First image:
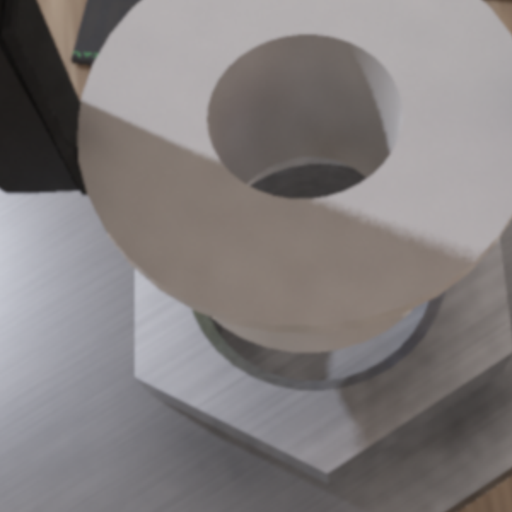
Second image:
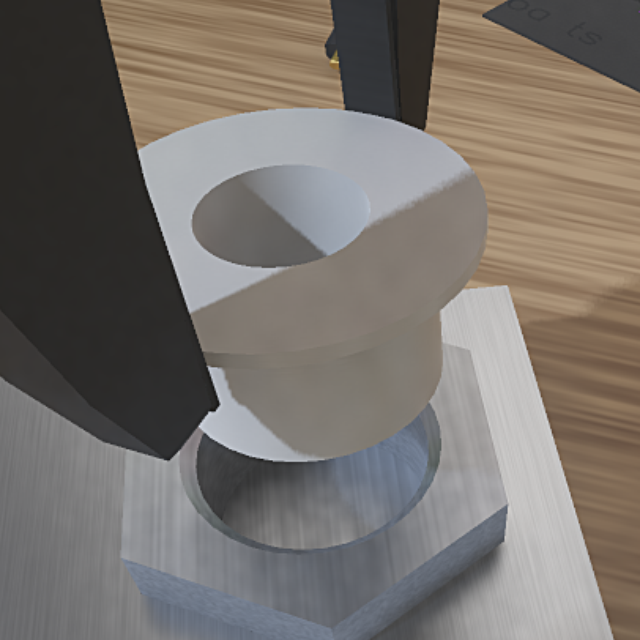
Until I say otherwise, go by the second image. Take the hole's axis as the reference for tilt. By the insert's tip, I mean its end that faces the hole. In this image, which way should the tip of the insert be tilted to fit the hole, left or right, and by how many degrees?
Left, 2 degrees

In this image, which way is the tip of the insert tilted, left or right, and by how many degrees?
Right, 2 degrees

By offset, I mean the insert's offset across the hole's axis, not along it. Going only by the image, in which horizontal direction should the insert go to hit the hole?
Leftward

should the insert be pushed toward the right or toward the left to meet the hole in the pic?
toward the left

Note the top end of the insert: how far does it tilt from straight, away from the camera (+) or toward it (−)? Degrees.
4°

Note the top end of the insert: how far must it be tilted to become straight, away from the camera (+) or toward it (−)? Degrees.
-4°

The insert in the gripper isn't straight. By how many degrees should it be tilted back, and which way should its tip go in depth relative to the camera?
4°, tip away from the camera

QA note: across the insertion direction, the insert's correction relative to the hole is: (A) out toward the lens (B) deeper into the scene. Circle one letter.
B
